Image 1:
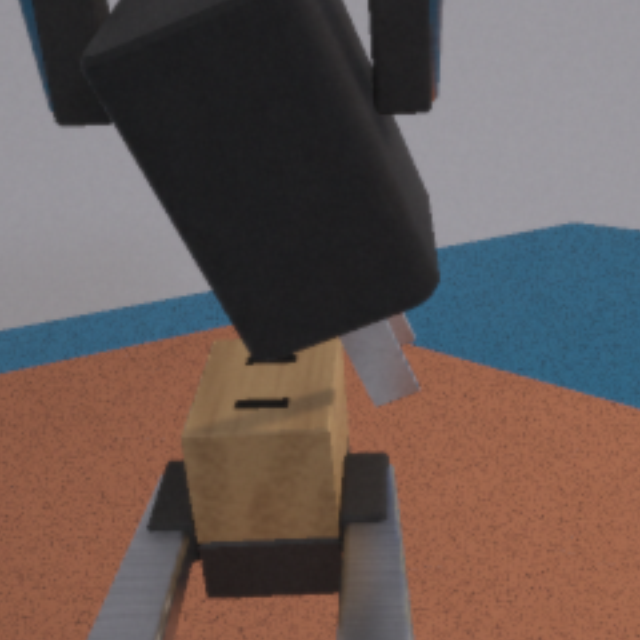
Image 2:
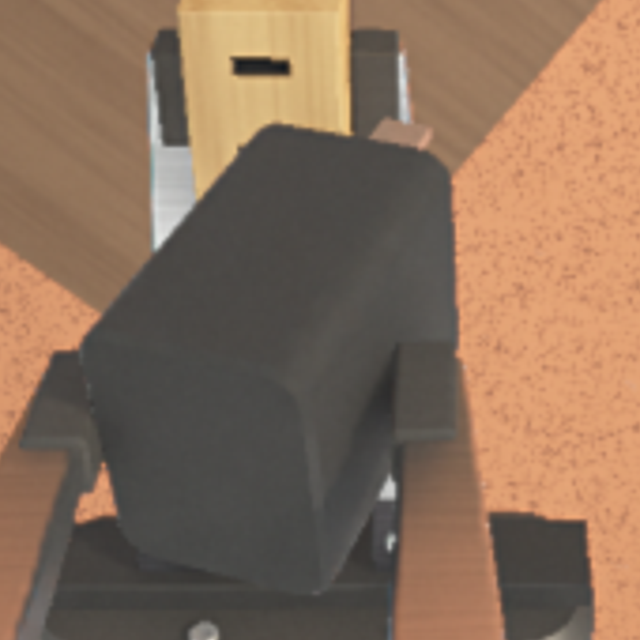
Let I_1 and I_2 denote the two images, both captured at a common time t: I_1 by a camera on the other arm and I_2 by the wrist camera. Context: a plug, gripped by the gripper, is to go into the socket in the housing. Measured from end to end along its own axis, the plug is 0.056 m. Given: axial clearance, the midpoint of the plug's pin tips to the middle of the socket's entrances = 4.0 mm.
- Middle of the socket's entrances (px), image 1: (267, 380)
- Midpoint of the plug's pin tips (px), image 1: (396, 371)
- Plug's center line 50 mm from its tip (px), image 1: (226, 35)
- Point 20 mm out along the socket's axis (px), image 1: (251, 251)
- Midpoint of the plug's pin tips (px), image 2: (411, 167)
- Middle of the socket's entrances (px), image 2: (264, 111)
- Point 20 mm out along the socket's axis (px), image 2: (246, 192)
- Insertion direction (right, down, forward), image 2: [-0.03, -0.52, 0.85]
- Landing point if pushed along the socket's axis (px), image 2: (412, 152)
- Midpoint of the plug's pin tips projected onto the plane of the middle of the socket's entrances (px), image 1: (398, 396)
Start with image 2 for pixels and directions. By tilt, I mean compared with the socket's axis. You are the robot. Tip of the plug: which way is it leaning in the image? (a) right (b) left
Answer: a
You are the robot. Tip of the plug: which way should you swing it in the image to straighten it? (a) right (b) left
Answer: b
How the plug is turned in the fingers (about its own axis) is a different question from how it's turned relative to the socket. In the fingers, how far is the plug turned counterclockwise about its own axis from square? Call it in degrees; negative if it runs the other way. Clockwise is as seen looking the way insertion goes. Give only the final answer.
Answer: +1
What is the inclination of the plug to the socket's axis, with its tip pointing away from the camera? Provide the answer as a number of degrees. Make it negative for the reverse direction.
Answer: -8
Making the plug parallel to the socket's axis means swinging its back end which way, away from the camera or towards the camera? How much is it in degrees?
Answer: Towards, 8°
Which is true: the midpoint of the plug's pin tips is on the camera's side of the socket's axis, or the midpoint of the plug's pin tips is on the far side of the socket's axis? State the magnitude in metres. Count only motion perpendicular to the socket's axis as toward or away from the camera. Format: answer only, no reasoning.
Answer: Far side, 0.0030 m
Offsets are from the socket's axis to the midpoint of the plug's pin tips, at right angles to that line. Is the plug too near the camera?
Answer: No
